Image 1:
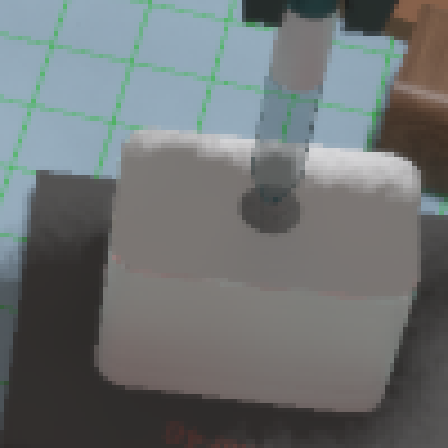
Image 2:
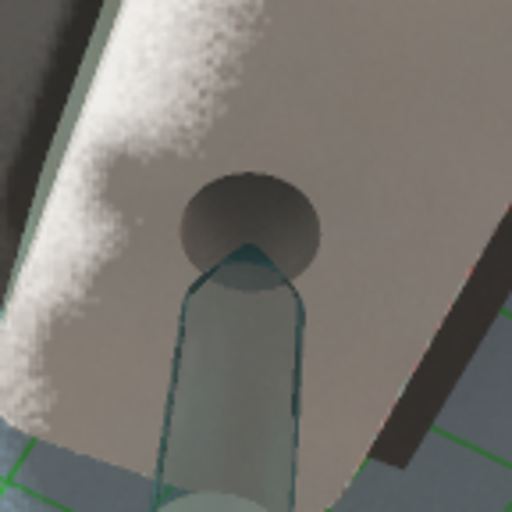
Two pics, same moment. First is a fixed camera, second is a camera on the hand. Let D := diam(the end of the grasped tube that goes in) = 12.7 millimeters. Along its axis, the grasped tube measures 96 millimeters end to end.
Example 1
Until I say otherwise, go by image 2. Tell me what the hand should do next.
It's lined up and straight, so slide it straight in.
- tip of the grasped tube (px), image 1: x=270, y=200
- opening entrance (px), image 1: x=270, y=209
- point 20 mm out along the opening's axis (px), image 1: x=280, y=157
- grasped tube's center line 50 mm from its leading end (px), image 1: x=298, y=63
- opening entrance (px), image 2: x=249, y=233
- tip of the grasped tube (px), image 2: x=249, y=255
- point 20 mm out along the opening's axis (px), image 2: x=239, y=337
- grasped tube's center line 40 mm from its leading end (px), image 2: x=223, y=492
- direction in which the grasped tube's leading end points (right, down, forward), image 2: [0.22, -0.56, 0.80]
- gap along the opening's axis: 3.8 mm
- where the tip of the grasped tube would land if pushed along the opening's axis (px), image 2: x=251, y=237
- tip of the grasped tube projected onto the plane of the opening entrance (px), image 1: x=268, y=210
